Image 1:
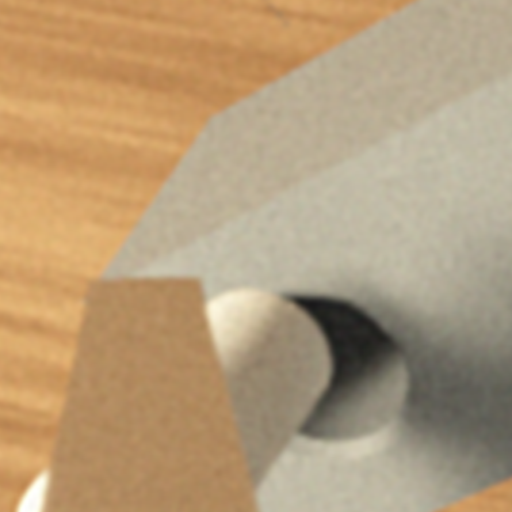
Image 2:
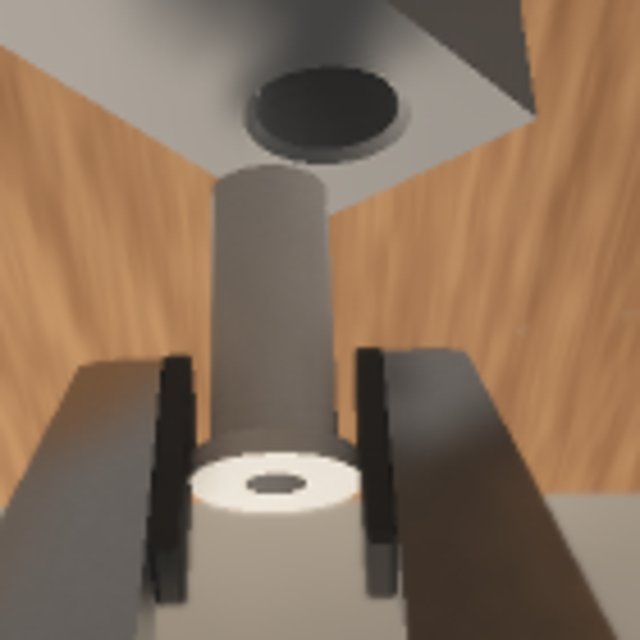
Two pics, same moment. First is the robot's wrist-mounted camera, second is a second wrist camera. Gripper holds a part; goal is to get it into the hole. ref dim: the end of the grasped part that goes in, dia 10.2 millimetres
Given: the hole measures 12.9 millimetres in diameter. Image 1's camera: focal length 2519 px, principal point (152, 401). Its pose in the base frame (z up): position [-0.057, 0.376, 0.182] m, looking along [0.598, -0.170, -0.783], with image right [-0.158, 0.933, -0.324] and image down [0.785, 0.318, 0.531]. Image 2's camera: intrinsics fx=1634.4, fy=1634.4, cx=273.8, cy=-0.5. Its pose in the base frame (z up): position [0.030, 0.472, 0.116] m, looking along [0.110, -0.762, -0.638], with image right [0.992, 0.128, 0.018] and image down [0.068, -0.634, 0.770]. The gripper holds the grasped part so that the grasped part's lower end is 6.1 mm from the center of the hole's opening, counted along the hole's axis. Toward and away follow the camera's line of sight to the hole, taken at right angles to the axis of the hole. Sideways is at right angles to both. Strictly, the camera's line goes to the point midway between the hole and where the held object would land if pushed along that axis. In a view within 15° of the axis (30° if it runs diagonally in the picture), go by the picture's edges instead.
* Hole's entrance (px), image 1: (318, 377)
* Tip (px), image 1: (262, 352)
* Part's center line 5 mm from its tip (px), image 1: (237, 388)
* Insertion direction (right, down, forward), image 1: [0.32, -0.53, 0.78]
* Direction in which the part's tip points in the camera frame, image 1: [0.39, -0.52, 0.76]
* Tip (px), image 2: (269, 193)
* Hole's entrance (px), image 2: (327, 117)
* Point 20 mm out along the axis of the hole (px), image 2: (337, 318)
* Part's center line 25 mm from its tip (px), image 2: (275, 473)
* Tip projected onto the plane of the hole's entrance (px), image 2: (268, 136)
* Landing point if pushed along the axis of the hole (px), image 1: (287, 309)
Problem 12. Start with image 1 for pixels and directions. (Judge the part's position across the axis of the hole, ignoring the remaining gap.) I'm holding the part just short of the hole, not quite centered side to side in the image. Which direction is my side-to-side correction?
Rightward.
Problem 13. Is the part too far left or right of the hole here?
left
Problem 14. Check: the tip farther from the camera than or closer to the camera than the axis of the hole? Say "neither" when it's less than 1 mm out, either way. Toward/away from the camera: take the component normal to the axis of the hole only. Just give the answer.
Closer
